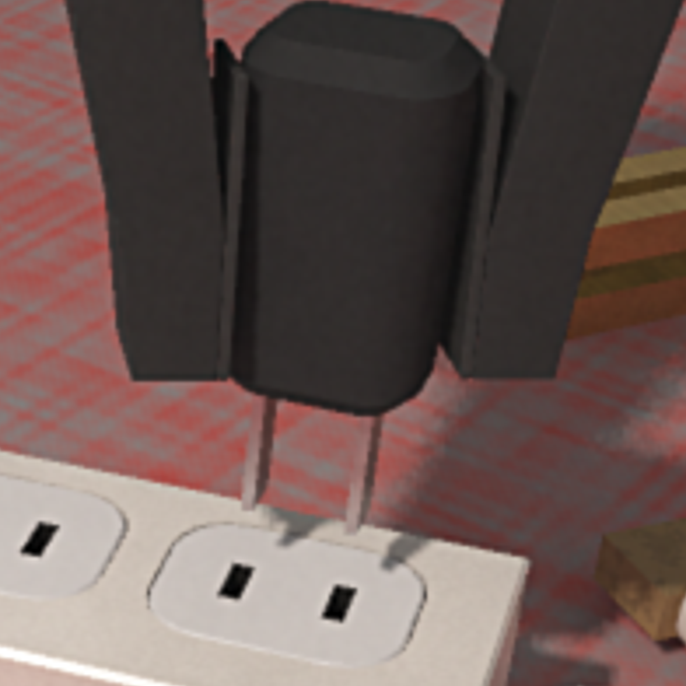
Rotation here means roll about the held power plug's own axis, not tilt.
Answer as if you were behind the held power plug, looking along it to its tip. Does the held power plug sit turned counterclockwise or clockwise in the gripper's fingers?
Clockwise
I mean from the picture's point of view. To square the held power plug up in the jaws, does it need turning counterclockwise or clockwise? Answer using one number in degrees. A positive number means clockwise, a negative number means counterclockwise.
-25
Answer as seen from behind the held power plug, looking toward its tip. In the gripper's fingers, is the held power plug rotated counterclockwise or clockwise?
Clockwise
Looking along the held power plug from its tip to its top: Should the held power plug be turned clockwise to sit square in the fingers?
Yes
